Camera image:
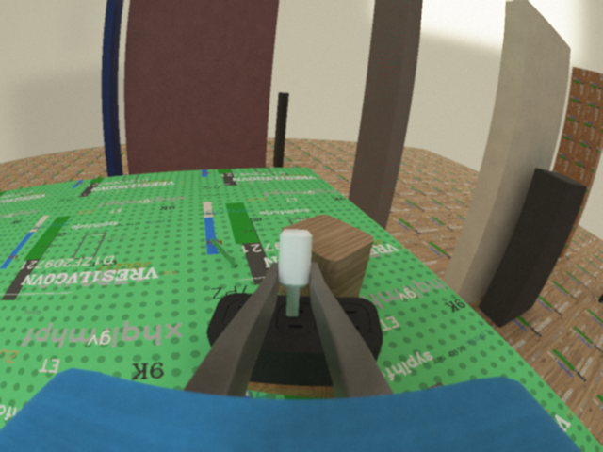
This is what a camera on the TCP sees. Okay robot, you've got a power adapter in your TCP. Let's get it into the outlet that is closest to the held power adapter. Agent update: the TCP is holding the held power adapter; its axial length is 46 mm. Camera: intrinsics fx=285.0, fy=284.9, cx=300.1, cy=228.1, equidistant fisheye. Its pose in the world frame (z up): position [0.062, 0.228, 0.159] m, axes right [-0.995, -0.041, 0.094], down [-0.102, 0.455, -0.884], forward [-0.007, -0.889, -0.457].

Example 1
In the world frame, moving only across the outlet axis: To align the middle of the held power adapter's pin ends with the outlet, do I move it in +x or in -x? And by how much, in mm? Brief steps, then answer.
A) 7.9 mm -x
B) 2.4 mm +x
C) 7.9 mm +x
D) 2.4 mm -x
Move right ≈ 2.4 mm, along [-0.99, -0.07, 0.09]
Move away from the camera ≈ -0.1 mm, along [0.07, -1.00, -0.01]
x: 2.4 × -0.99 + -0.1 × 0.07 = -2.4 mm
=> D
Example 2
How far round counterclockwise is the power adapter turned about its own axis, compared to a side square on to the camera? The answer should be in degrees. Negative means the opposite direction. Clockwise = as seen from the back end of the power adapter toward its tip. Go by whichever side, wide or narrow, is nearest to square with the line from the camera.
0
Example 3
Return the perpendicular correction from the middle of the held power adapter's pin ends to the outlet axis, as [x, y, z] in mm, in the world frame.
[-2.4, 0.0, 0.2]
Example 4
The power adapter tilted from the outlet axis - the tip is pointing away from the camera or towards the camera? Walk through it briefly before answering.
If it were straight, the power adapter would be seen about 46° from end-on
It's seen about 70° from end-on
Its back end leans 70 - 46 = 24° away from the camera, so its tip points towards the camera
=> Towards
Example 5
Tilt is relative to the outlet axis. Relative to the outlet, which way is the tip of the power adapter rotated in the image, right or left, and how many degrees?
Left, 3 degrees
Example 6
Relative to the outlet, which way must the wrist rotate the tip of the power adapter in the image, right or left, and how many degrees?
Right, 3 degrees
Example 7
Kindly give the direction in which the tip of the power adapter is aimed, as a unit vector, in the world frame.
[-0.05, 0.40, -0.91]
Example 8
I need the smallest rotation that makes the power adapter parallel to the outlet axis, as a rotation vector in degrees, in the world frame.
[-24, 2, 2]
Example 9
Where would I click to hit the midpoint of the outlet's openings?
(296, 317)
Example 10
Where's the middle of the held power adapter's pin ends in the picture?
(292, 312)
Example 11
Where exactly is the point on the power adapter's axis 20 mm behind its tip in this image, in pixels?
(293, 278)
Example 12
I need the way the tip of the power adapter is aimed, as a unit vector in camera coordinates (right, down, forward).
[-0.05, 1.00, 0.06]
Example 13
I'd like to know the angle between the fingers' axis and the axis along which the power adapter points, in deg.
97
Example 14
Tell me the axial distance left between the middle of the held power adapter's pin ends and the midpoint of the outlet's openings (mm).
4.4
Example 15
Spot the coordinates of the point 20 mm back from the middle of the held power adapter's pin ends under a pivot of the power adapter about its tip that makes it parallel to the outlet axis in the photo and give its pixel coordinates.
(291, 285)
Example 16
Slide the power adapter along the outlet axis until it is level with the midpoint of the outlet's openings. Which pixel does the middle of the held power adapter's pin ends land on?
(292, 317)
